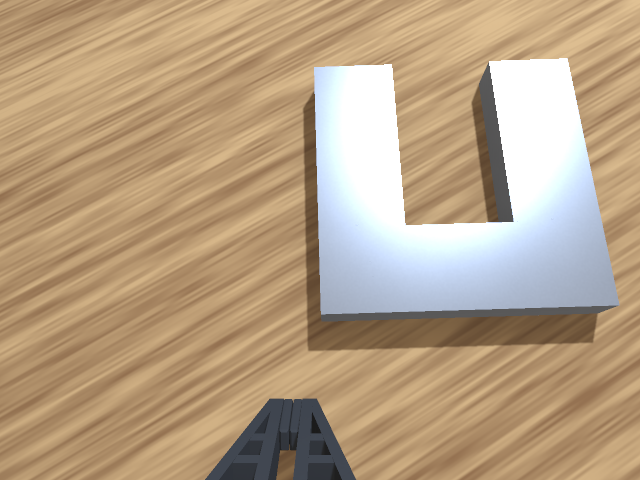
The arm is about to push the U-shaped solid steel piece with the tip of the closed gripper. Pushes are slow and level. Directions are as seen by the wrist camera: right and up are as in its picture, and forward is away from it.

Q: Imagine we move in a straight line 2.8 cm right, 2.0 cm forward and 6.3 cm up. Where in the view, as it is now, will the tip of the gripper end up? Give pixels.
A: [385, 186]

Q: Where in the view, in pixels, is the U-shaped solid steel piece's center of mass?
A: [451, 198]

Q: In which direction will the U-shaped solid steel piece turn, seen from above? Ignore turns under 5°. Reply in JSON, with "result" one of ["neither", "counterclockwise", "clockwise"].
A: {"result": "clockwise"}
